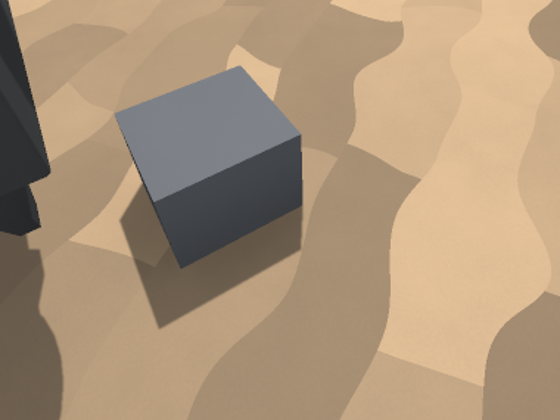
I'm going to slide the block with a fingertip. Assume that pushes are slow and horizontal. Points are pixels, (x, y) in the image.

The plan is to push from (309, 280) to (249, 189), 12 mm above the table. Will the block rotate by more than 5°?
Yes.
